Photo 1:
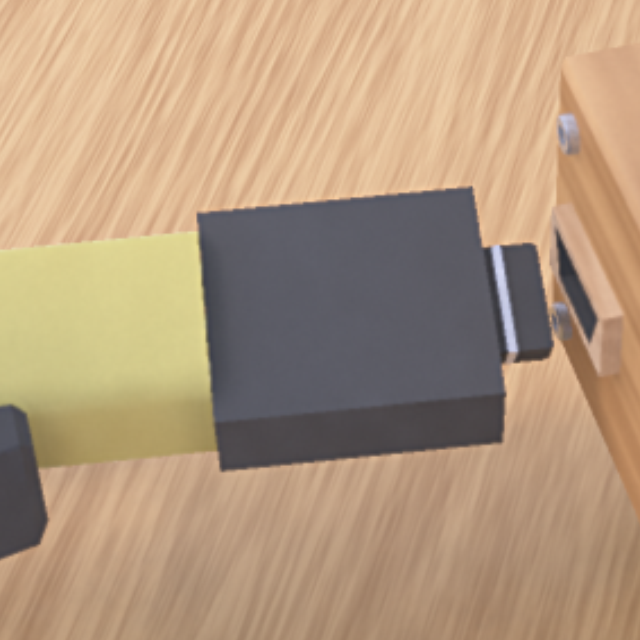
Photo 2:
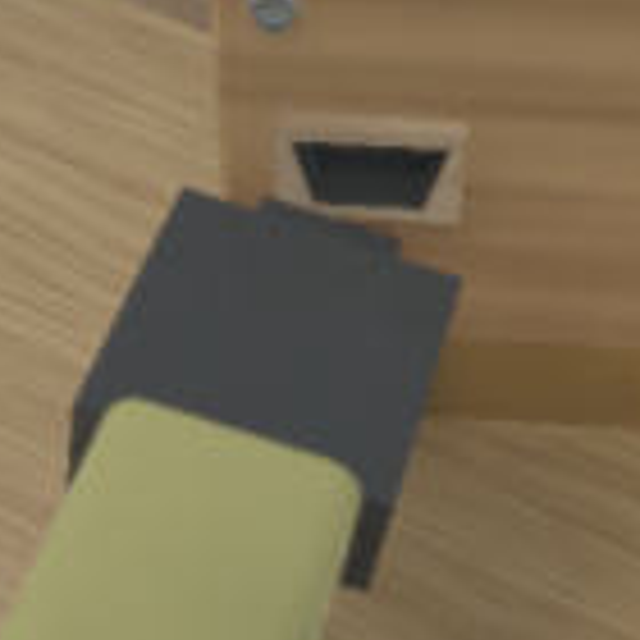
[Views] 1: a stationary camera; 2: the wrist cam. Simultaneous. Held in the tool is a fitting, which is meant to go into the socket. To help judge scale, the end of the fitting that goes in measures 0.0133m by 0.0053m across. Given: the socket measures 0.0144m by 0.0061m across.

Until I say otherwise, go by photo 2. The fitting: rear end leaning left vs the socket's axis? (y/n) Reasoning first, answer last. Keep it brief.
Tip at (328, 240)
30 mm back along its center line: (244, 454)
If it were straight, that would be at (299, 459)
The difference has a component of 56.0 px left
At about 12.3 px/mm, that's 56.0 / 12.3 = 4.6 mm
Its rear end leans asin(4.6 / 30) = 9° that way, so its tip points right
So: yes

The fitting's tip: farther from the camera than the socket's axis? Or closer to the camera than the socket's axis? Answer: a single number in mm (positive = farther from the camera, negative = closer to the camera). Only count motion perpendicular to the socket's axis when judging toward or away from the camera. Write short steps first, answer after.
Photo 2: tip at (328, 240), socket at (369, 176)
Photo 1: tip at (544, 307), socket at (575, 291)
Let g be the gap along the axis, d the offset away from photo 2's camera, and s the offset to the right in photo 2
s ≈ -3.0 mm
In photo 2 it looks 5.9 mm out along the axis: 0.53 g + 0.85 d + 0.02 s = 5.9
In photo 1 it looks 3.6 mm out along the axis: 0.97 g + 0.19 d - 0.14 s = 3.6
Solving: g = 2.2 mm, d = 5.7 mm
So: 5.7

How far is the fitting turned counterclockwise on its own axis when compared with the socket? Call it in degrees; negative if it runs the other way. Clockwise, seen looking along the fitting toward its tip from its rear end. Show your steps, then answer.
Across its tip, its midline runs from (265, 219) to (392, 261)
Matched to the socket, that would run from (264, 230) to (394, 250)
So it's rolled about 11° clockwise
So: -11
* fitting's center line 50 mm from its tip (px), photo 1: (73, 354)
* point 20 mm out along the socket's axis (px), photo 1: (389, 330)
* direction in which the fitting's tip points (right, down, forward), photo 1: [0.99, -0.10, 0.06]
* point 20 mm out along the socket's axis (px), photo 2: (353, 313)
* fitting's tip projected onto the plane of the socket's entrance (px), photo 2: (330, 227)
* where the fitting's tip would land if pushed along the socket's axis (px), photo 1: (563, 303)

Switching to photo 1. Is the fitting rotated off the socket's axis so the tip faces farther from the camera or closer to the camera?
closer
